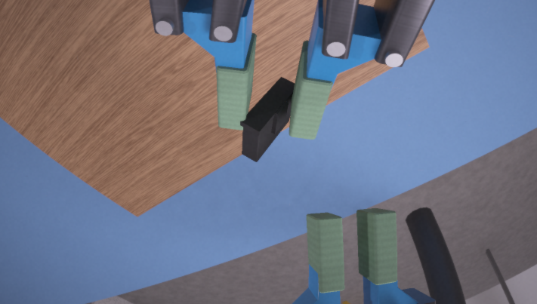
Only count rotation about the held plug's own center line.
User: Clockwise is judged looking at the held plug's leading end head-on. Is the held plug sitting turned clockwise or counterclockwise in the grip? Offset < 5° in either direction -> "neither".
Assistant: counterclockwise
